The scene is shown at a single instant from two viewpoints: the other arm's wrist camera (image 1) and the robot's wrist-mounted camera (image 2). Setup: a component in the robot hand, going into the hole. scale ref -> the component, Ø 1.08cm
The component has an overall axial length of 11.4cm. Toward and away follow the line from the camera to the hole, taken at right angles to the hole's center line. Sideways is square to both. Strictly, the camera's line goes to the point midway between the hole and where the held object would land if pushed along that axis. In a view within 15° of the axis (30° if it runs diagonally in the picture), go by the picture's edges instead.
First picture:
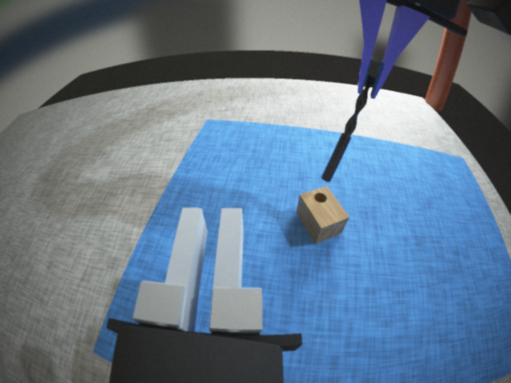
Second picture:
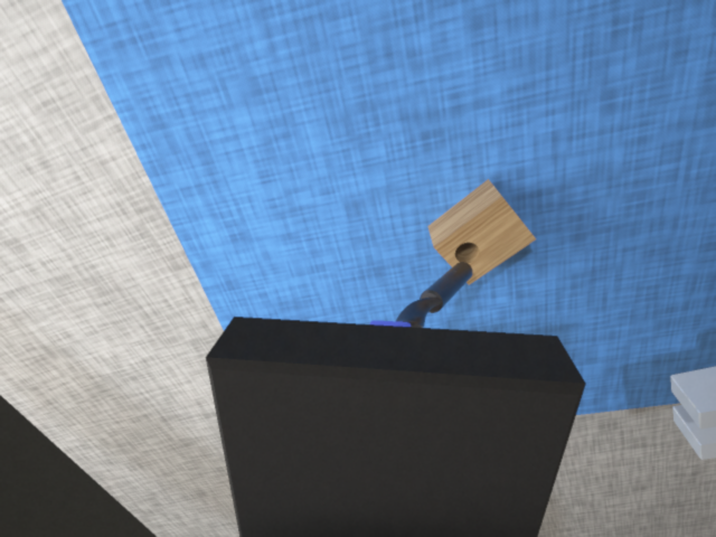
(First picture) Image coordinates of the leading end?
(325, 180)
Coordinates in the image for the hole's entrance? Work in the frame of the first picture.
(320, 197)
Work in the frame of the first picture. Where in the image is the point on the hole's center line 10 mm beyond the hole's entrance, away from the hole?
(322, 191)
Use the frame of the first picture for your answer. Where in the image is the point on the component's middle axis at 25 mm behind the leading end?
(335, 158)
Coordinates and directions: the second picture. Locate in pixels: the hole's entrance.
(467, 253)
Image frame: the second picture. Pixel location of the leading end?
(463, 270)
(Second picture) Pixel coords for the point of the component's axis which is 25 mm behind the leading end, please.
(449, 284)
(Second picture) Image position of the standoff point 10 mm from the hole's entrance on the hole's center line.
(470, 261)
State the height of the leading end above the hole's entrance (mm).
21
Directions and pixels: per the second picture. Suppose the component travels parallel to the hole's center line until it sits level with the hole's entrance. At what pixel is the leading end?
(456, 253)
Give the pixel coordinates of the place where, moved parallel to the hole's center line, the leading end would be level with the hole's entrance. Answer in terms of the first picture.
(321, 193)
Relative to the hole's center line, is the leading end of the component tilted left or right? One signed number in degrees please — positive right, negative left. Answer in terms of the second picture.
20
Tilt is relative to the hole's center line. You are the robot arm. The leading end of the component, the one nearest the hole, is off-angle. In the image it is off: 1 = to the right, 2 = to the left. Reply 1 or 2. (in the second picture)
1
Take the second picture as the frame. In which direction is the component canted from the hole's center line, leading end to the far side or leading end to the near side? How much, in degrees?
23° to the far side
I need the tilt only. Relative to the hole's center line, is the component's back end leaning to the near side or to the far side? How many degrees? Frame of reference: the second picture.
23° to the near side
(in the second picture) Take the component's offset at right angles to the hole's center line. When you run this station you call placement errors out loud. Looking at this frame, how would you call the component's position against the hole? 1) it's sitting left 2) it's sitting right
1
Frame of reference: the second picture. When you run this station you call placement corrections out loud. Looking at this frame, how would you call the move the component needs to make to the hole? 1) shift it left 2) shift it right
2
